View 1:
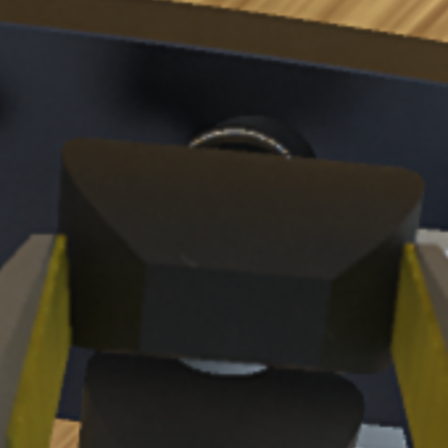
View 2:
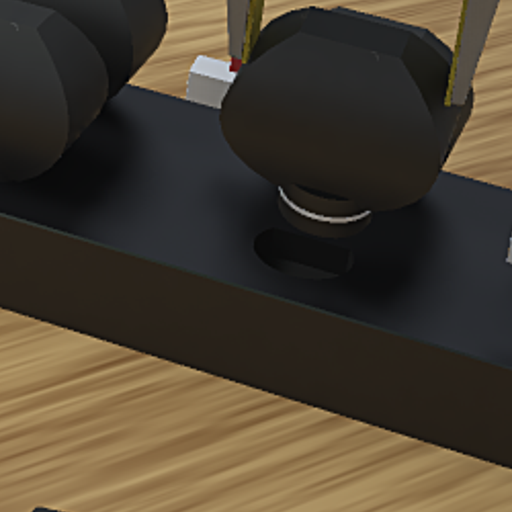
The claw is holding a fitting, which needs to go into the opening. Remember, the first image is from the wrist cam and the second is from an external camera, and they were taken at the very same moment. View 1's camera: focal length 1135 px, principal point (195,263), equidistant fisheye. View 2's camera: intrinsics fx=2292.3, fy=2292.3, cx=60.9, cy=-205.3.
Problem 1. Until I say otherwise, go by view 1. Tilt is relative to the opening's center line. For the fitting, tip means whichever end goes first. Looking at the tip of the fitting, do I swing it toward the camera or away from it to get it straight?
Toward
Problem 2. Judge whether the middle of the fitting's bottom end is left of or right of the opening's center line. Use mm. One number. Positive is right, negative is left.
-3
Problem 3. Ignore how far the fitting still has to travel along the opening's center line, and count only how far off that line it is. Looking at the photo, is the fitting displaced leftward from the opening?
Yes
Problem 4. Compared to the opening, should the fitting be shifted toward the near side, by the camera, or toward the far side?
Toward the far side, 5 mm.
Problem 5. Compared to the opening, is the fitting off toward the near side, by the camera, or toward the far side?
Toward the near side, 5 mm.
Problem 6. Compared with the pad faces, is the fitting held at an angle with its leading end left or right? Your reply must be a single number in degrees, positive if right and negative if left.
+1
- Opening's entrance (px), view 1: (252,177)
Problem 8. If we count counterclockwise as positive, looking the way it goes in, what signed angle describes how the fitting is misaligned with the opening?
3°
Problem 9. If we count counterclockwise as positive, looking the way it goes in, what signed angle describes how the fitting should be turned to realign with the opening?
-3°
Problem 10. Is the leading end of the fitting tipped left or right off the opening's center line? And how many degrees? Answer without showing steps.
0°
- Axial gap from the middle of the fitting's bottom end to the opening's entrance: 13 mm
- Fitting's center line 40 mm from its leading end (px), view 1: (234,303)
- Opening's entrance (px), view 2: (303,252)
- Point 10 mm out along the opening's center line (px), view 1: (254,205)
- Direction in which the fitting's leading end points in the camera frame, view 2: [-0.09, 0.89, 0.44]
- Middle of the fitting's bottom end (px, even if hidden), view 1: (234,186)
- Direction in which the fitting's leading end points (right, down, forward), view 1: [0.03, -0.40, 0.92]
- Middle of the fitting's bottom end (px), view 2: (324,210)
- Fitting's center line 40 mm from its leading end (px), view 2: (353,46)
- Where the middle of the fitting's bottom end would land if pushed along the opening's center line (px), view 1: (233,148)
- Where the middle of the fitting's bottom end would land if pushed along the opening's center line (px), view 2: (314,266)
